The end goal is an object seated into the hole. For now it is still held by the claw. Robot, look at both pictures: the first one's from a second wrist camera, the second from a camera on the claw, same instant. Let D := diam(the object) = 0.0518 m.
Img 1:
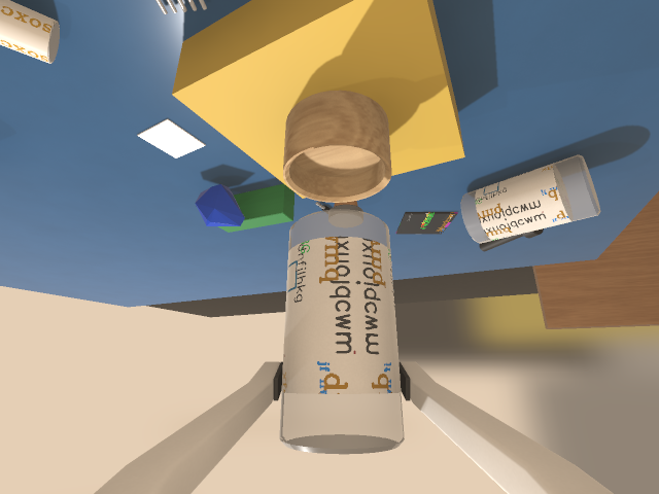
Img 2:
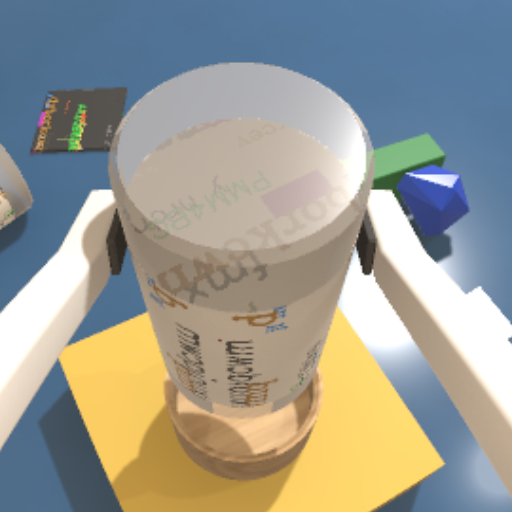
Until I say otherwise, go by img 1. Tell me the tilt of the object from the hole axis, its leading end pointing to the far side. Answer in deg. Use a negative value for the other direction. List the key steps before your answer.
If it were straight, the object would be seen about 67° from end-on
It's seen about 65° from end-on
Its tail end leans 67 - 65 = 2° to the near side, so its leading end points to the far side
Answer: 2

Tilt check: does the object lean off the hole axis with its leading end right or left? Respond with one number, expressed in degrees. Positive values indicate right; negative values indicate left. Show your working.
Leading end at (339, 230)
50 mm back along its center line: (340, 327)
If it were straight, that would be at (339, 327)
The difference has a component of 0.6 px right
At about 2.11 px/mm, that's 0.6 / 2.11 = 0.3 mm
Its tail end leans asin(0.3 / 50) = 0° that way
Answer: 0

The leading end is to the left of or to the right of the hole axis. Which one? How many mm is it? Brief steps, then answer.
Leading end at (339, 230), hole at (337, 177)
Gap along the axis ≈ 30.5 mm
Pushed straight in, it lands at (338, 180)
Its miss has a component of 1.6 px right
Scale that way ≈ 1.81 px/mm
Offset = 1.6 / 1.81 = 0.9 mm
Answer: 0.9 mm right

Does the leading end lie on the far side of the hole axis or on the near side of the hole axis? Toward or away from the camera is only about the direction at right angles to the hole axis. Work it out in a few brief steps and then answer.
Img 1: leading end at (339, 230), hole at (337, 177)
Img 2: leading end at (241, 344), hole at (243, 385)
Let g be the gap along the axis, d the offset away from img 1's camera, and s the offset to the right in img 1
s ≈ 0.9 mm
In img 1 it looks 27.5 mm out along the axis: 0.85 g + 0.52 d = 27.5
In img 2 it looks 13.4 mm out along the axis: 0.36 g + 0.93 d - 0.05 s = 13.4
Solving: g = 30.8 mm, d = 2.5 mm
Answer: Far side

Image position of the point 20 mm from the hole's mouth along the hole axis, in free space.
(337, 210)

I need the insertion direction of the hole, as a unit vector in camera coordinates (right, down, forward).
[0.00, -0.94, 0.34]

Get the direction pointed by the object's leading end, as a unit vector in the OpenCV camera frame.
[0.00, -0.93, 0.37]

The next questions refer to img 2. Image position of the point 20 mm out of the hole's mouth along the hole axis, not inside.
(244, 364)

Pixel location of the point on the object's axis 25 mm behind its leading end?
(241, 311)

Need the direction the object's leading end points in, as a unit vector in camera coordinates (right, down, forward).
[0.00, 0.56, 0.83]

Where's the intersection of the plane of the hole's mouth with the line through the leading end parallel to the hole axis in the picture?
(241, 378)
